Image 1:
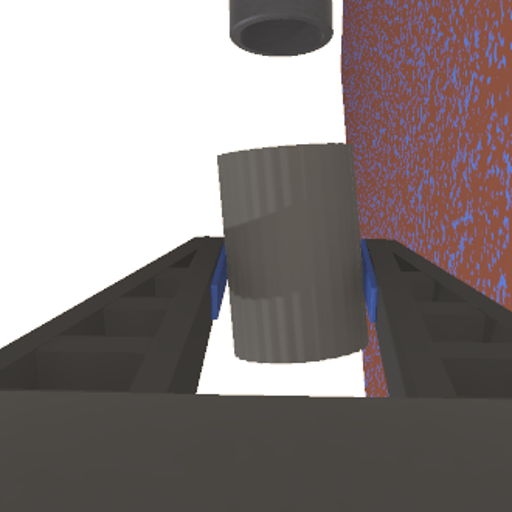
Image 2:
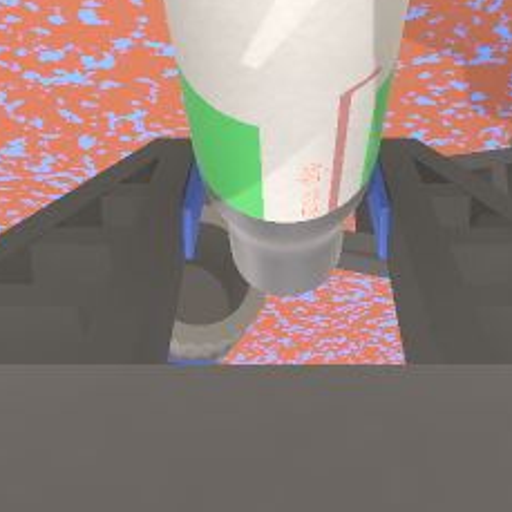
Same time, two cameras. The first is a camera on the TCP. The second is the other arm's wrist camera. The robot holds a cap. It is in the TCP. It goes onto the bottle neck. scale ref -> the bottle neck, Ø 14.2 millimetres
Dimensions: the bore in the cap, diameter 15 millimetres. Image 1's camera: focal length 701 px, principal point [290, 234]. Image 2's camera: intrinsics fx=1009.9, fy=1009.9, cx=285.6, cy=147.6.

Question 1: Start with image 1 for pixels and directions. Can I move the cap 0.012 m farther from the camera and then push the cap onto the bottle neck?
Not yet. That move goes the wrong way. Tilt the cap's rear end 4 degrees left and 10 degrees closer to the camera, pivoting on its leading end. Move the cap 0.012 m closer to the camera. Then push it straight on.
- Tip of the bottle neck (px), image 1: [281, 37]
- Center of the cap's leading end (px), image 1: [284, 151]
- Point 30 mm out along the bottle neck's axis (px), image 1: [285, 255]
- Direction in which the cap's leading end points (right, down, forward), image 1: [-0.08, -1.00, -0.04]
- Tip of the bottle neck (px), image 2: [286, 244]
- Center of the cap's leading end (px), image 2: [198, 272]
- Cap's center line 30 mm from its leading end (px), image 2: [181, 313]
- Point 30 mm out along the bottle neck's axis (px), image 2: [286, 306]
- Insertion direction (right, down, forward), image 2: [0.00, -0.41, -0.91]
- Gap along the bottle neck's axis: 0.013 m
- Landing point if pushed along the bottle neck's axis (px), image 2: [191, 243]
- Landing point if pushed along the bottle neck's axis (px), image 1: [283, 70]
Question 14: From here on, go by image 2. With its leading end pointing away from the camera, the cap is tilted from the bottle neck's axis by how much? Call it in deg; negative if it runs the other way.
-5
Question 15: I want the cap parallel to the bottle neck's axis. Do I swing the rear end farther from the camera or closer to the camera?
Closer
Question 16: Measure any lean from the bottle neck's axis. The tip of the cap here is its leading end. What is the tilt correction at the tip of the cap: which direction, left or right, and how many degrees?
Left, 9°
